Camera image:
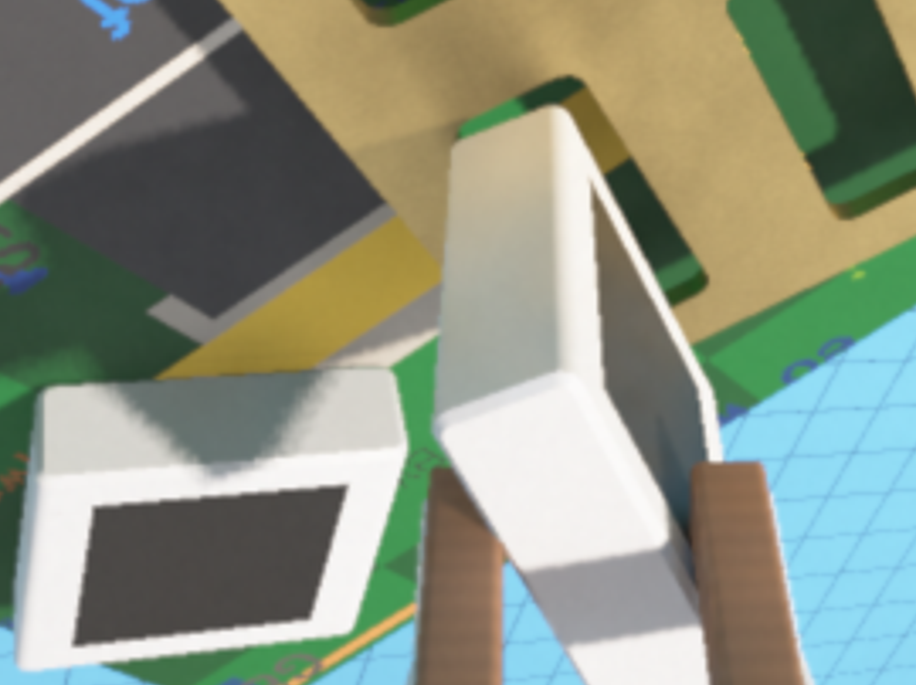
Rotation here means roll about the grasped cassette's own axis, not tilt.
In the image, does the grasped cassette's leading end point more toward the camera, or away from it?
Away
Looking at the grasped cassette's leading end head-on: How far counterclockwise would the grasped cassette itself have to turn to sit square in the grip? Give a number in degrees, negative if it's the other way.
+23
